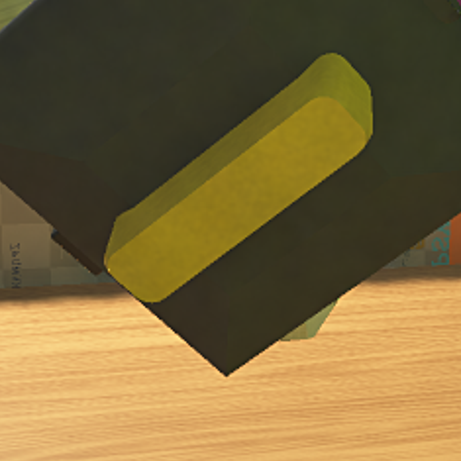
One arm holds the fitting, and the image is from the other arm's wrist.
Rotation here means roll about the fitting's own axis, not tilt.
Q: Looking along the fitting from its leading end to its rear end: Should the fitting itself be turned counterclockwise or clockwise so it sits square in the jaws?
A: Clockwise
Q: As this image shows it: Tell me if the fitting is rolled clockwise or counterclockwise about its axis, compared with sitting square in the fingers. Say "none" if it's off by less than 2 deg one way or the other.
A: Counterclockwise
